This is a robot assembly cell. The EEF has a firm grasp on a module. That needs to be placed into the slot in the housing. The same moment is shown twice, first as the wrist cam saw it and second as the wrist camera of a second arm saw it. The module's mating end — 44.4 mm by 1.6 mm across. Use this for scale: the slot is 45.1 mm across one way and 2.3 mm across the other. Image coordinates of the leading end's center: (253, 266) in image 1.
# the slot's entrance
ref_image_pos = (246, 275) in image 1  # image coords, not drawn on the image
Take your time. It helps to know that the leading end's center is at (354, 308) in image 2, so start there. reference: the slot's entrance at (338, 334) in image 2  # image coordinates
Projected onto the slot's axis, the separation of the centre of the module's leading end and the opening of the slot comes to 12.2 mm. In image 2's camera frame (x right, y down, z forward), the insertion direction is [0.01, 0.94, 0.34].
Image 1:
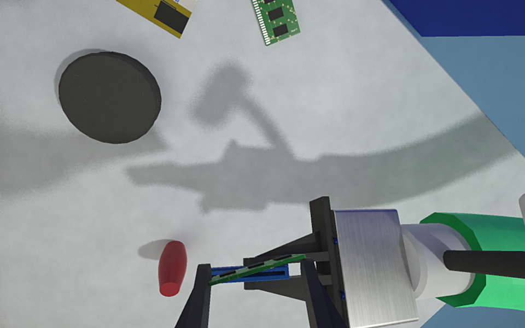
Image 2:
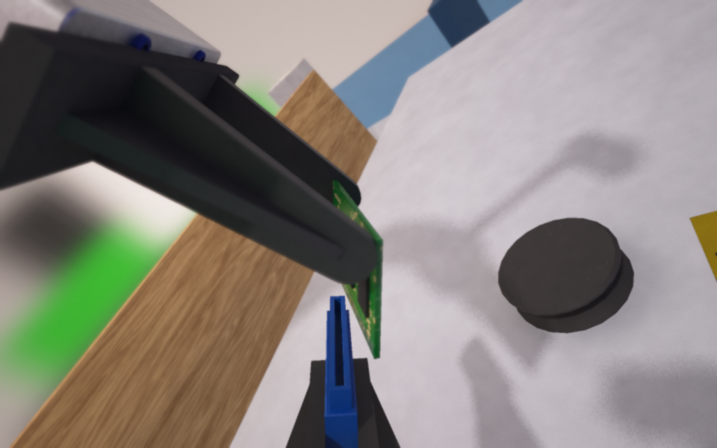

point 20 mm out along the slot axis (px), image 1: (245, 277)
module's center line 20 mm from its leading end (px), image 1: (256, 268)
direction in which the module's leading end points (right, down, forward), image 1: [-0.10, 0.30, 0.95]
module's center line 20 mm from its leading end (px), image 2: (353, 250)
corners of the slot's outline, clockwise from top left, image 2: (334, 298), (340, 298), (344, 384), (335, 385)
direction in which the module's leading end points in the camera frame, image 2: [0.00, 0.91, 0.41]
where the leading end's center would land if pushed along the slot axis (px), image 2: (354, 341)
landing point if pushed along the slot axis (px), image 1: (253, 265)
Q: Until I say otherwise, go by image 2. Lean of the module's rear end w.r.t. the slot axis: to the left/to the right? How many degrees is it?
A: 0.0°
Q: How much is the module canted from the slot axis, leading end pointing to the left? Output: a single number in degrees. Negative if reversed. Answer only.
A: 0.0
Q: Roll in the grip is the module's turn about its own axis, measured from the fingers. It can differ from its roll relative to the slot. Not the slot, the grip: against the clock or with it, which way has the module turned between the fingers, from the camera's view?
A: against
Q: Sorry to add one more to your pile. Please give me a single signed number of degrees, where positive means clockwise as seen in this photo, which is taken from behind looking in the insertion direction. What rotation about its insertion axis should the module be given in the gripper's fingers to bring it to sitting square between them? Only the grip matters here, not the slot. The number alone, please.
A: 11.9
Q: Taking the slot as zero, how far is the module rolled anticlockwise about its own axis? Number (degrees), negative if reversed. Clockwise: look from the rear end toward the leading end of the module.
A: 11.9
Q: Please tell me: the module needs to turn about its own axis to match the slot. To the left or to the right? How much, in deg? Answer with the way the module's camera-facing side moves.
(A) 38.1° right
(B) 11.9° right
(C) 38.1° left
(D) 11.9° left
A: D
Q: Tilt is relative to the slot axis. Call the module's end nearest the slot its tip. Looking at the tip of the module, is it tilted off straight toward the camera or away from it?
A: Away
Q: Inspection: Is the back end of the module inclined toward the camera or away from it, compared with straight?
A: The back end is inclined 4.4° toward the camera.
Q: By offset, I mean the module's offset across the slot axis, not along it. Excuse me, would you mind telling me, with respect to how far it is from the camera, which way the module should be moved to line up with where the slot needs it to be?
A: Farther from the camera
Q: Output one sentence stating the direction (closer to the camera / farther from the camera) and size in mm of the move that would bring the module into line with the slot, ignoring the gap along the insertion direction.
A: Move it 4 mm farther from the camera.
